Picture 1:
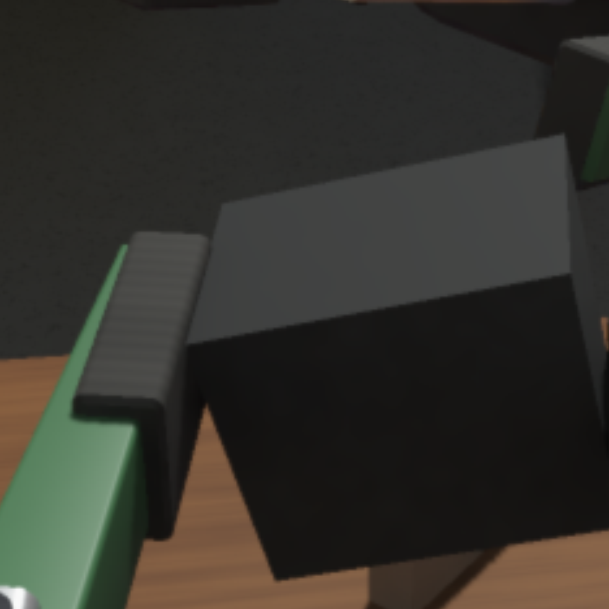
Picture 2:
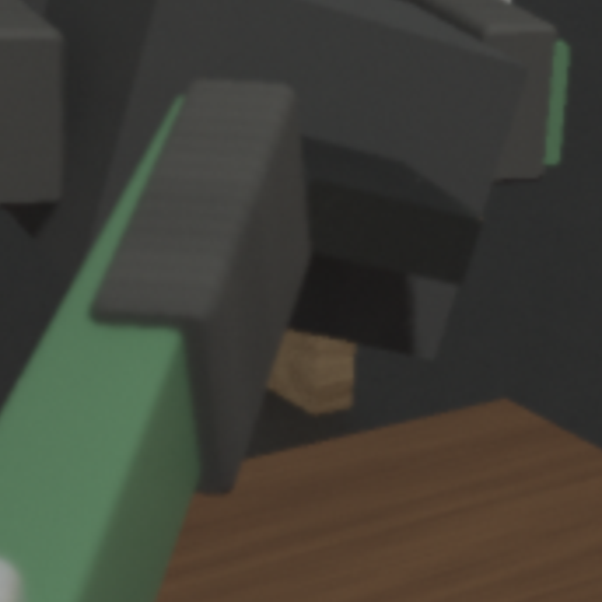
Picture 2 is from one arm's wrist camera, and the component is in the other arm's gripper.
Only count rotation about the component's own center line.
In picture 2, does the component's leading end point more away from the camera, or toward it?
toward

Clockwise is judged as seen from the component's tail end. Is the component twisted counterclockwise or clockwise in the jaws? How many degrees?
counterclockwise, 16°
